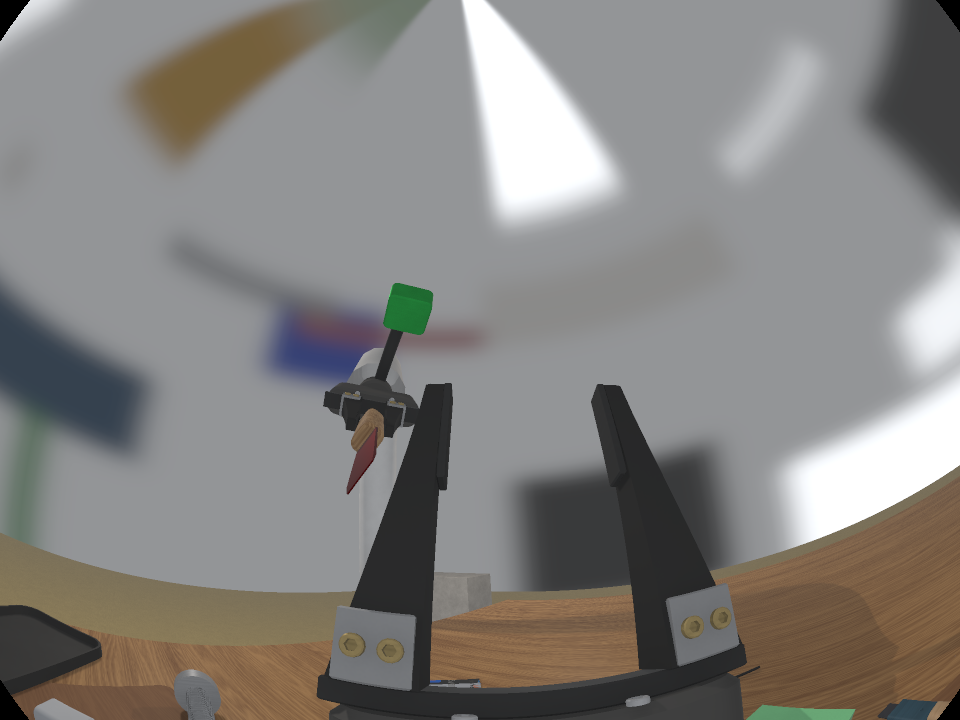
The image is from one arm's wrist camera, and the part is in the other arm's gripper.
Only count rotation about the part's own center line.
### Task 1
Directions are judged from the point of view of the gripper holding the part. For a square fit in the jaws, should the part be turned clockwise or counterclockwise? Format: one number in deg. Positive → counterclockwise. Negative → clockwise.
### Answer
-27
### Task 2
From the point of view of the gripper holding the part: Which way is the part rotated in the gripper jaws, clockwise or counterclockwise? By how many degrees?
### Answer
Counterclockwise, 27°
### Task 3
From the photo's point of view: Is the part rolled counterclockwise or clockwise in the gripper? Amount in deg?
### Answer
Clockwise, 27°
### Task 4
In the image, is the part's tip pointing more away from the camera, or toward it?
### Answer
Toward
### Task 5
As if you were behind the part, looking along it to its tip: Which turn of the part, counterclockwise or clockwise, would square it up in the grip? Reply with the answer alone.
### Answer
Clockwise
